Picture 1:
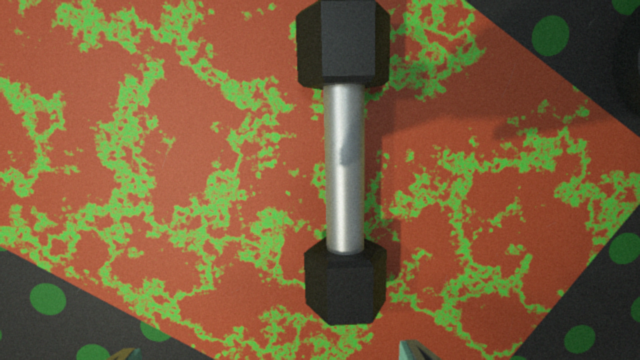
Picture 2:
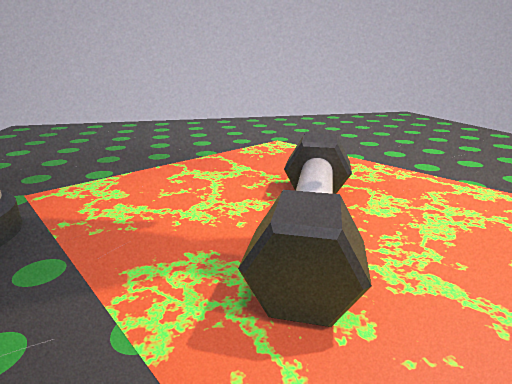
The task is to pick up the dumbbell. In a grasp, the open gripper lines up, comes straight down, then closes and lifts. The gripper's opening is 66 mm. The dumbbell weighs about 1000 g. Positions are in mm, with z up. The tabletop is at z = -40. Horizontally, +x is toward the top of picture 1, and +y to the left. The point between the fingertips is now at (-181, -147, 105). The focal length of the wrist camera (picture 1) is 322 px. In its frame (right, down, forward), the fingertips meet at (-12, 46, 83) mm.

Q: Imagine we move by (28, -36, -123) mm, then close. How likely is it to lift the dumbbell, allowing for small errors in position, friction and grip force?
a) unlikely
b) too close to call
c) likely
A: c

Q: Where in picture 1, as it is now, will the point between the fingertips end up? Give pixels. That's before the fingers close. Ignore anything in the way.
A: (351, 172)
